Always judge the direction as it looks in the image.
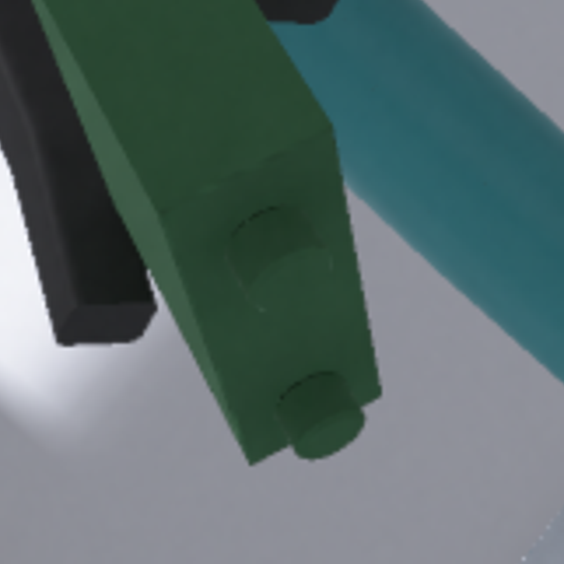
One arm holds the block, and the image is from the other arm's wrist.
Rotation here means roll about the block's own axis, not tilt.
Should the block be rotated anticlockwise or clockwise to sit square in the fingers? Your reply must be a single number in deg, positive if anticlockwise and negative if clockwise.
-30.3

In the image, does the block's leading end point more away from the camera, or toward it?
Toward
